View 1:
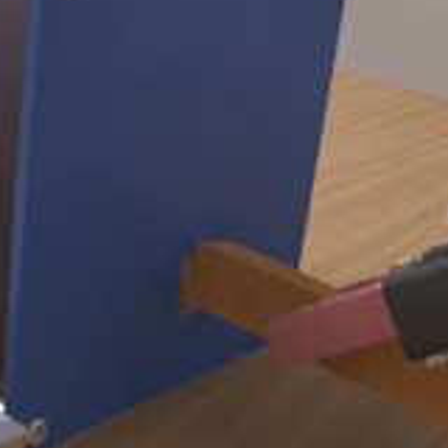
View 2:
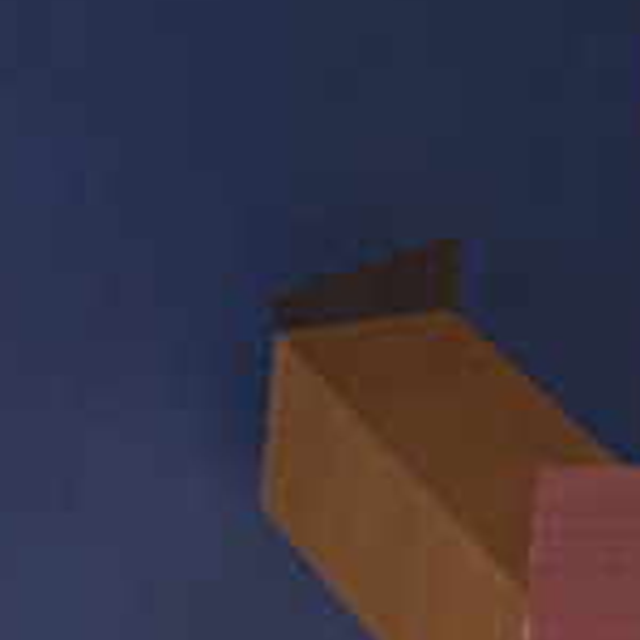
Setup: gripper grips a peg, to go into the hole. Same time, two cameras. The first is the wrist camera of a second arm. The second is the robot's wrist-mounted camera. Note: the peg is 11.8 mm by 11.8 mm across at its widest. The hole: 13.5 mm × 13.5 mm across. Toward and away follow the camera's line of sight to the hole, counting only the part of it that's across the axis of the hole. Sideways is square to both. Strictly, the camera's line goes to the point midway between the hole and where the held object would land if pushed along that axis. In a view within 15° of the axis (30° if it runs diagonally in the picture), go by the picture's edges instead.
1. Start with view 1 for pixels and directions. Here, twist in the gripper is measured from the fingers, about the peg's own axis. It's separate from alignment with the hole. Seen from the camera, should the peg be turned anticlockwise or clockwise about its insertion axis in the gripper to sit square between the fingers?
Anticlockwise
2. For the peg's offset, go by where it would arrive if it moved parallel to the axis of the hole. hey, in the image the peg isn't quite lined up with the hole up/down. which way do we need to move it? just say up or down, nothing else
down
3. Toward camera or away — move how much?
2 mm away from the camera.
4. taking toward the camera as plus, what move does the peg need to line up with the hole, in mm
-2 mm
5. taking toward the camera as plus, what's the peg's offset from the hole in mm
+2 mm
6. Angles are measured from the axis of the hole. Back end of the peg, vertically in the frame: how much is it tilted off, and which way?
2°, down
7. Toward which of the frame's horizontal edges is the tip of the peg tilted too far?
Toward the top edge
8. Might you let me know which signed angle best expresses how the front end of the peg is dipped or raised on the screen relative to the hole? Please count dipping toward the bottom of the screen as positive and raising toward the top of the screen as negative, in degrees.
-2°
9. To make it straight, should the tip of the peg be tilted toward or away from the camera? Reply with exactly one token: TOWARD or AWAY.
TOWARD
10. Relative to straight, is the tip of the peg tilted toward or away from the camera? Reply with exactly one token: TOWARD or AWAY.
AWAY
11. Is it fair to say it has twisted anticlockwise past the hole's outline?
No
